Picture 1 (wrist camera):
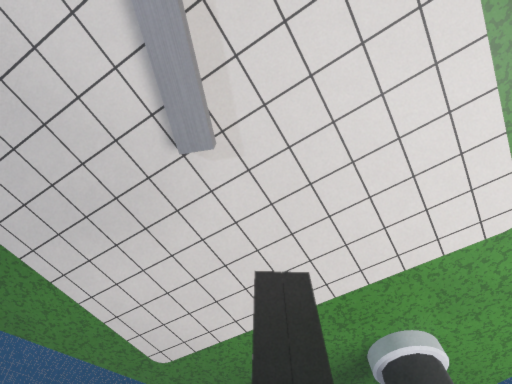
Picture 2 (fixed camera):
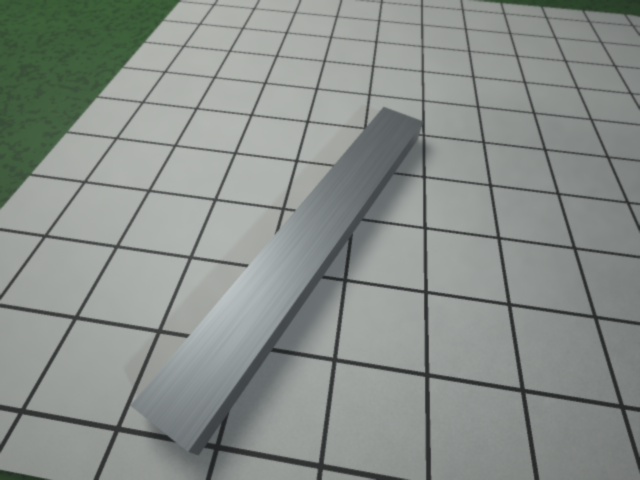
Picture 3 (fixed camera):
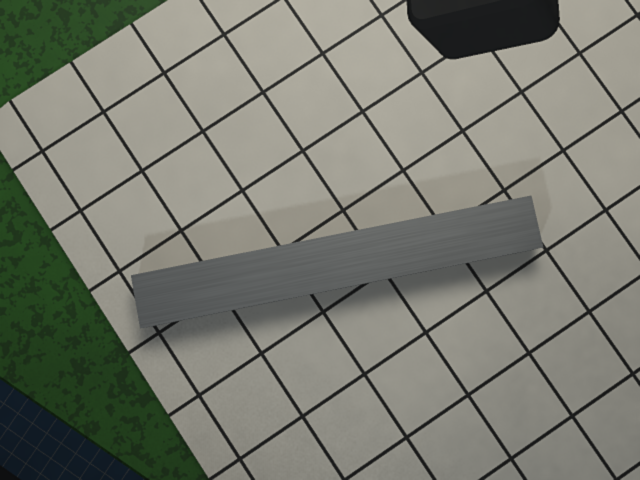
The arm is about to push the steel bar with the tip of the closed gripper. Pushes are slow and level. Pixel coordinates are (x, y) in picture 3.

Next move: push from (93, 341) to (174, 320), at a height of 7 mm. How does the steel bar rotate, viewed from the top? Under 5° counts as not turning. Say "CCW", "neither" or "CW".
neither
